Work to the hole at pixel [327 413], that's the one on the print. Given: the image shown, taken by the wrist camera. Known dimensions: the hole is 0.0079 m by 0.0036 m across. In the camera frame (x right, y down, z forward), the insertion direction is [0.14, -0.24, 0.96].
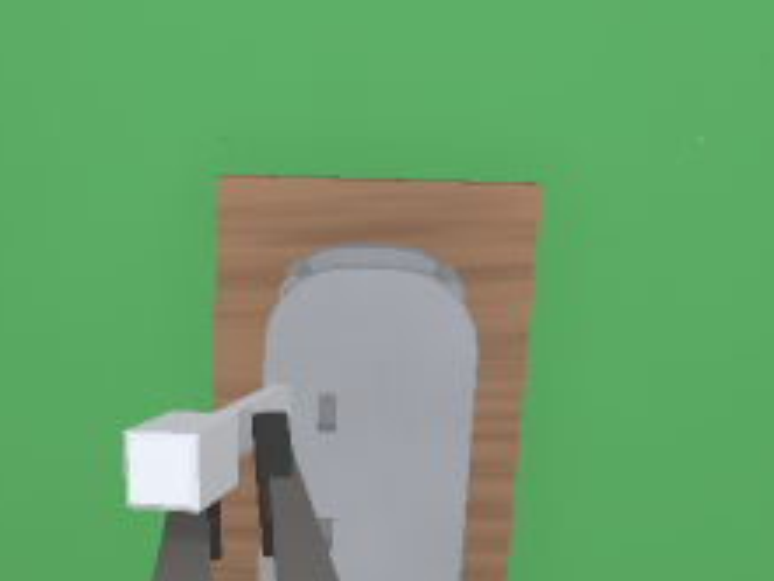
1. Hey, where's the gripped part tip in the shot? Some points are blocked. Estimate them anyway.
(281, 403)
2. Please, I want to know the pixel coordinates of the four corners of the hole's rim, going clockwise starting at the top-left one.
(318, 393), (337, 394), (335, 432), (317, 431)
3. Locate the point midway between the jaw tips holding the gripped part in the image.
(234, 432)
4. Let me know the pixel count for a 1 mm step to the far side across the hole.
4.7
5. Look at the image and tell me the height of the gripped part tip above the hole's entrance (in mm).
9.8
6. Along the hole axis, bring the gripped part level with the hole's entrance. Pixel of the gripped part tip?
(284, 389)
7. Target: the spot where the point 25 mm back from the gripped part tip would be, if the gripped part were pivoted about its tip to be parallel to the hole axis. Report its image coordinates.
(270, 448)
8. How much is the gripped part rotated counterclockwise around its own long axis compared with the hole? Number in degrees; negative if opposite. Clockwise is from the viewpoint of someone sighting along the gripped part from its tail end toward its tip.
4
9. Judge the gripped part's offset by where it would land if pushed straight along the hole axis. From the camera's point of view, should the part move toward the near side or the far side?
Toward the far side.
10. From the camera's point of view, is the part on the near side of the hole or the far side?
The near side.
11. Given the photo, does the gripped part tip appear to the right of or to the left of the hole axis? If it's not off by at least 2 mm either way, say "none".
Left
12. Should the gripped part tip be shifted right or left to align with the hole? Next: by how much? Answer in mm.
9.1 mm right
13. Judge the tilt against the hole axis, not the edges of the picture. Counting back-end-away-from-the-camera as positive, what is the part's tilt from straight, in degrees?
-8 degrees
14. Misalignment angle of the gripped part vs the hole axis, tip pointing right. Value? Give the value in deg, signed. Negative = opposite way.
12
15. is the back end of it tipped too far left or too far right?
left
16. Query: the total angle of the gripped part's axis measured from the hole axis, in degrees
14
